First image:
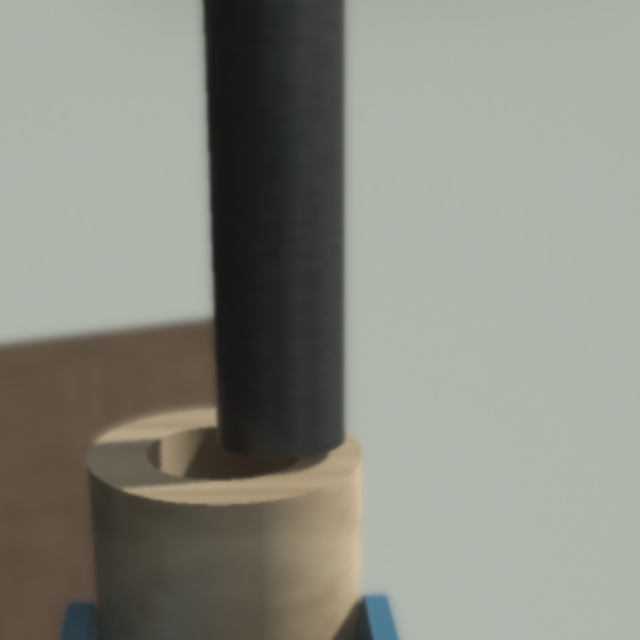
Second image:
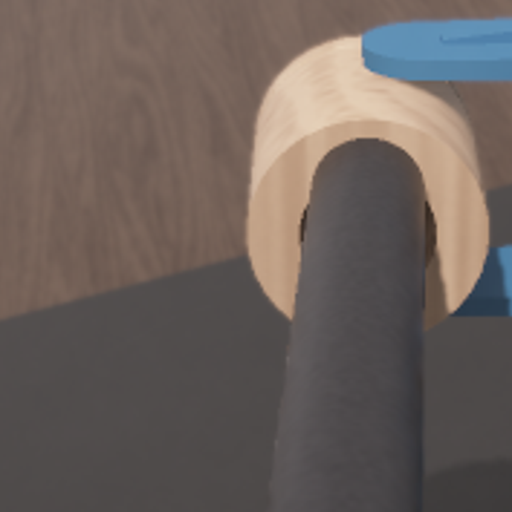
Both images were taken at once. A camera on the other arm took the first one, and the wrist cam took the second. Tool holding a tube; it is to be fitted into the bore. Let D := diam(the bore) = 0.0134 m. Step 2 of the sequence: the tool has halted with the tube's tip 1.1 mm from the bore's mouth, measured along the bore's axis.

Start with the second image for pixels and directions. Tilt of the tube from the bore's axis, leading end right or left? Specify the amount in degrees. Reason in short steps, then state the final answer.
Leading end at (367, 192)
50 mm back along its center line: (350, 435)
If it were straight, that would be at (379, 431)
The difference has a component of 29.6 px left
At about 13.33 px/mm, that's 29.6 / 13.33 = 2.2 mm
Its tail end leans asin(2.2 / 50) = 3° that way, so its leading end points right
So: right, 3°
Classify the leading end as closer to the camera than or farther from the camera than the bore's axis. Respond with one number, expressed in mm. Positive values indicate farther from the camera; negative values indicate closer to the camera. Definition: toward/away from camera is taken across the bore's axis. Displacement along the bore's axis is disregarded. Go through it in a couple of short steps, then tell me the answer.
The second image: leading end at (367, 192), bore at (368, 235)
The first image: leading end at (281, 438), bore at (224, 452)
Let g be the gap along the axis, d the offset away from the second image's camera, and s the offset to the right in the second image
s ≈ 0.2 mm
In the second image it looks -4.1 mm out along the axis: 0.38 g + 0.93 d = -4.1
In the first image it looks 1.0 mm out along the axis: 0.94 g - 0.02 d - 0.35 s = 1.0
Solving: g = 1.0 mm, d = -4.8 mm
So: -4.8
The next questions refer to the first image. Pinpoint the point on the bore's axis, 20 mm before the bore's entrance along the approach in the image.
(218, 216)
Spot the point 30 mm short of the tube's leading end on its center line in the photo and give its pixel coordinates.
(275, 68)
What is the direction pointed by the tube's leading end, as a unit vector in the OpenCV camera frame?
[0.01, 0.92, 0.40]
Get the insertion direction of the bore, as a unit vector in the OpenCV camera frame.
[0.00, 0.90, 0.44]
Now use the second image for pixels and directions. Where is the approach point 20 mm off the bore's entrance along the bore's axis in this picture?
(372, 319)
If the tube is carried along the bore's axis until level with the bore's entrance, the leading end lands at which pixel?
(367, 188)
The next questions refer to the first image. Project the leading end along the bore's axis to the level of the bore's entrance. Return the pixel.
(281, 450)
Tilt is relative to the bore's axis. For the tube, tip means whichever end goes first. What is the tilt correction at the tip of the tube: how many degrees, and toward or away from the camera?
3° away from the camera
